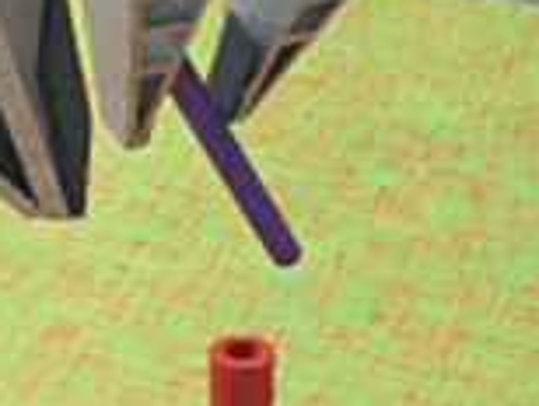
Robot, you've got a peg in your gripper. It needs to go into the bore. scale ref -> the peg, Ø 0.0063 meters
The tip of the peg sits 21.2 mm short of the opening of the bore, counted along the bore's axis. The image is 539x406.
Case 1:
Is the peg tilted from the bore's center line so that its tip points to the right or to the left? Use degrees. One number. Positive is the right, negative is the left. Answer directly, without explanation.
+23

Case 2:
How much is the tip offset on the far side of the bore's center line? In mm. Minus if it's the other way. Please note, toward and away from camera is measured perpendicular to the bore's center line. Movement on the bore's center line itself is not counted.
+1.4

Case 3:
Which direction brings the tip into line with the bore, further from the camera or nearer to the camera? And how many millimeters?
nearer, 1.4 mm

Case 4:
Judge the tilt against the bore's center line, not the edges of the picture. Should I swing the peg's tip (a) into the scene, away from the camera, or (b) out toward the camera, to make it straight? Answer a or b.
b
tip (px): (286, 255)
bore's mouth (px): (242, 350)
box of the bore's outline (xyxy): [222, 340, 261, 360]
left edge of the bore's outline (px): (222, 349)
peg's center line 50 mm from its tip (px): (182, 82)
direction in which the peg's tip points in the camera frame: [0.37, 0.57, 0.73]
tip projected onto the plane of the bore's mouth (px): (282, 348)
